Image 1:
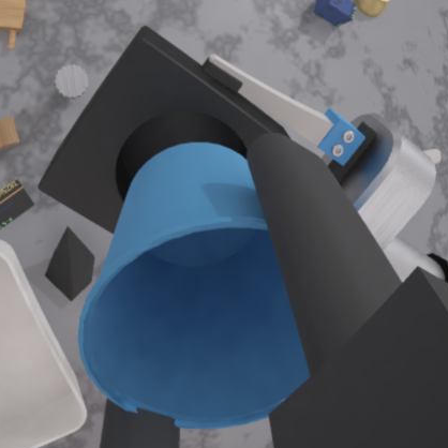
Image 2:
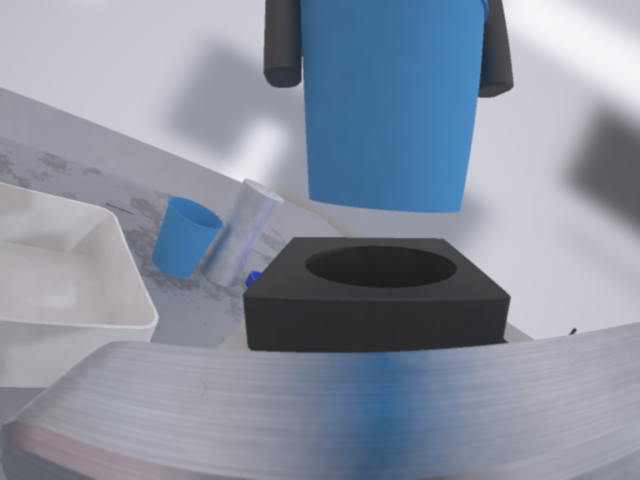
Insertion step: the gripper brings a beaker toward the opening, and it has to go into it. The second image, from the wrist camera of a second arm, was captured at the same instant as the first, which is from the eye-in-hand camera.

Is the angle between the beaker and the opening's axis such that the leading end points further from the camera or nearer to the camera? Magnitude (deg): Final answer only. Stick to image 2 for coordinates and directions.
1° nearer
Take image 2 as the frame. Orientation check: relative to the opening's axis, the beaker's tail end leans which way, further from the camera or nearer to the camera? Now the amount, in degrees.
1° further
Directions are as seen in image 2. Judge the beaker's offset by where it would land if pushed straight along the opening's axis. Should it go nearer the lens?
No
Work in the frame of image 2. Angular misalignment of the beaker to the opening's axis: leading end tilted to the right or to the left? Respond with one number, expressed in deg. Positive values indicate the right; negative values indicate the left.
-3
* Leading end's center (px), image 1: [196, 209]
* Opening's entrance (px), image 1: [183, 176]
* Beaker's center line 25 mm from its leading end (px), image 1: [203, 245]
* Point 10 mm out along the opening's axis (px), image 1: [184, 187]
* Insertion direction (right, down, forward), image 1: [-0.04, -0.46, 0.89]
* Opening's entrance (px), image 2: [380, 262]
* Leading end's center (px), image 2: [384, 202]
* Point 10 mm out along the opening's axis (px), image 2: [381, 235]
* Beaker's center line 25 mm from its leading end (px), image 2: [389, 129]
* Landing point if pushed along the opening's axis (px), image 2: [383, 265]
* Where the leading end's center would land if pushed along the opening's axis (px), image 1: [193, 181]
